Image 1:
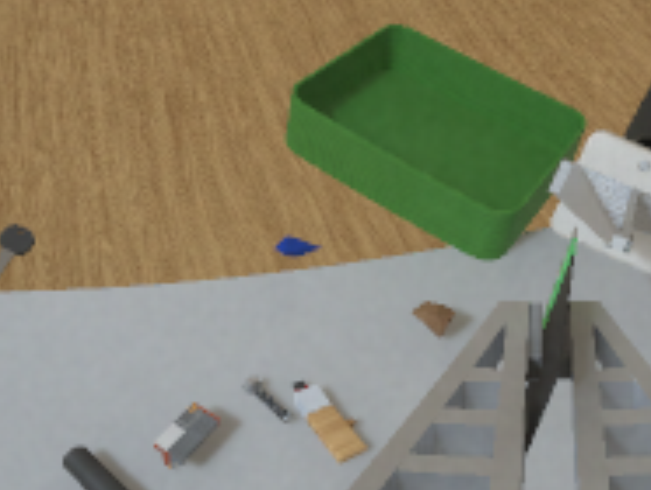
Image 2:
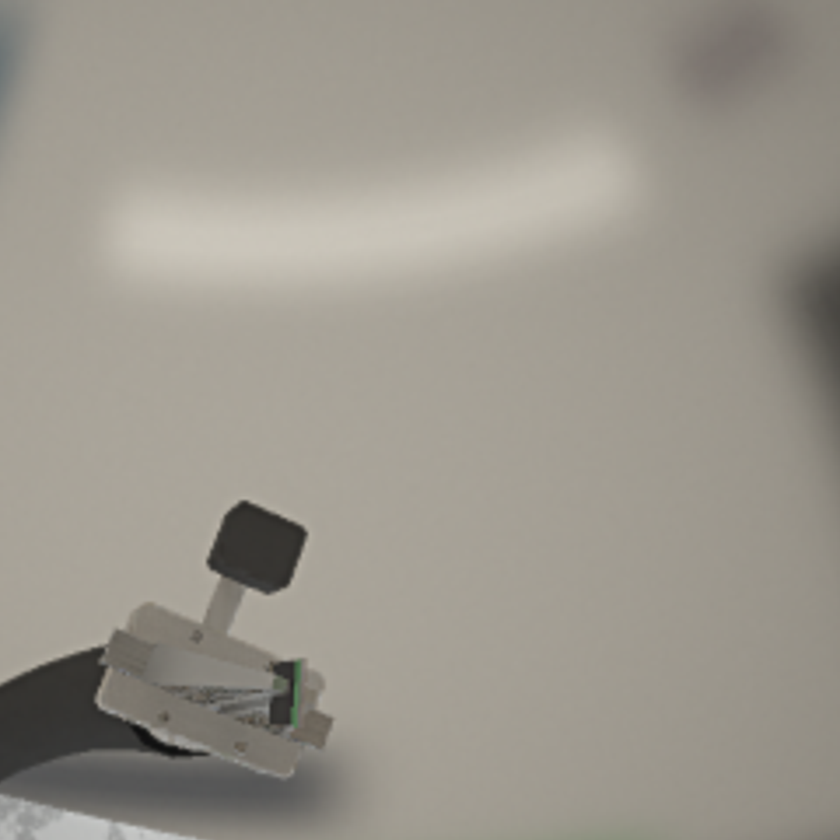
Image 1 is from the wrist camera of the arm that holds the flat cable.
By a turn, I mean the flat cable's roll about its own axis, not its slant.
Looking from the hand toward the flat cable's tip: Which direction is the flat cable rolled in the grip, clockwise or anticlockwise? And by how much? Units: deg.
17 deg clockwise
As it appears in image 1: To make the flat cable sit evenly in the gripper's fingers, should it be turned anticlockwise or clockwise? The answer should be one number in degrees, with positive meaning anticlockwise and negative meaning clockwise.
+17
